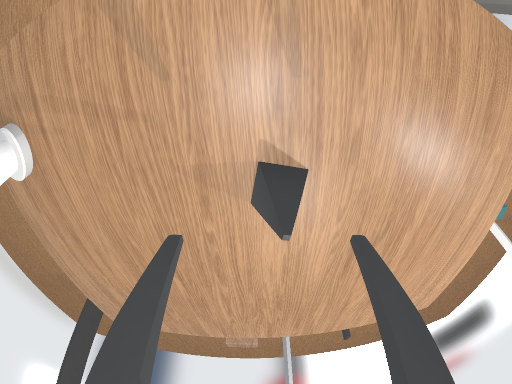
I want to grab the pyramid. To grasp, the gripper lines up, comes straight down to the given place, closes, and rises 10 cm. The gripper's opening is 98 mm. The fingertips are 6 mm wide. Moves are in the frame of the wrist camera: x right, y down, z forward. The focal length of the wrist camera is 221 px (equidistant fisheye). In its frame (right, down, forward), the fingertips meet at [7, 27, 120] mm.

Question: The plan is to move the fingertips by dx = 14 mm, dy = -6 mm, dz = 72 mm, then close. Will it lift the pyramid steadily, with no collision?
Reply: Yes

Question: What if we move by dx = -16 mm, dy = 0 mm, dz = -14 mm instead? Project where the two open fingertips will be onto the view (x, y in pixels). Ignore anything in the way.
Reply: [147, 241] and [334, 244]

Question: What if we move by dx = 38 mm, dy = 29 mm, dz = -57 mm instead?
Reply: [245, 351] and [454, 309]

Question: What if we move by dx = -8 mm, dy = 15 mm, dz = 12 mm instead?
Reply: [178, 256] and [330, 258]

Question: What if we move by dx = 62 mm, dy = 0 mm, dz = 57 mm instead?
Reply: [280, 224] and [384, 221]
